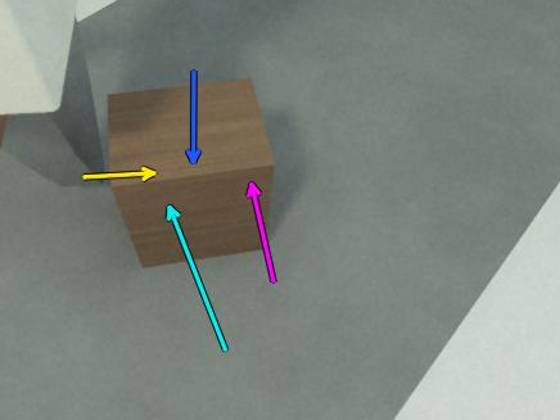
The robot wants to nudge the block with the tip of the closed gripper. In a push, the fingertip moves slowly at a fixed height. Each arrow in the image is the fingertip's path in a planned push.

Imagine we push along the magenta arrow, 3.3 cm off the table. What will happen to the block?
It slides, and turns counterclockwise by about 35° (seen from above).
